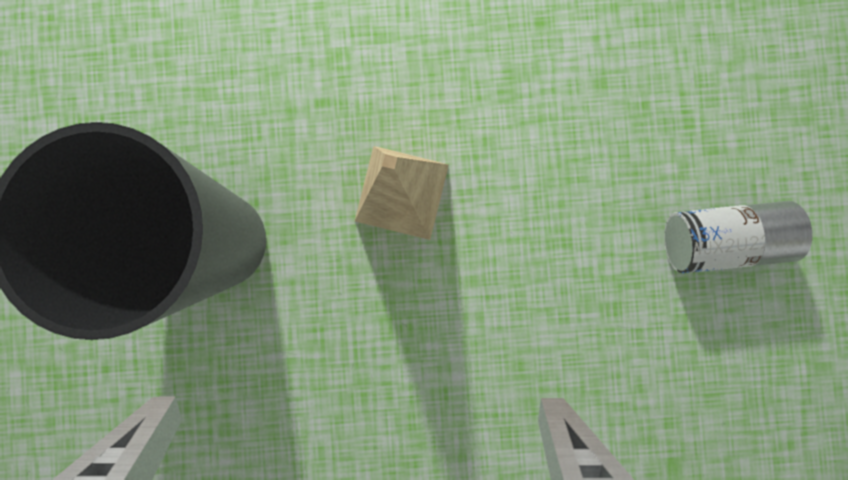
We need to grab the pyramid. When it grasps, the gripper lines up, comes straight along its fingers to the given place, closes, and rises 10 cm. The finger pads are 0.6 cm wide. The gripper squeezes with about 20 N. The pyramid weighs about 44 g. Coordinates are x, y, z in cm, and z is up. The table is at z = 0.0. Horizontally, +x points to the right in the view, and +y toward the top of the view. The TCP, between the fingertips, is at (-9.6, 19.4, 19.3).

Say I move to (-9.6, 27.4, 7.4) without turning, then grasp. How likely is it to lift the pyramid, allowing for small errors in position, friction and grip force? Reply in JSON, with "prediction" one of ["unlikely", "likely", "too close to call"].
{"prediction": "too close to call"}
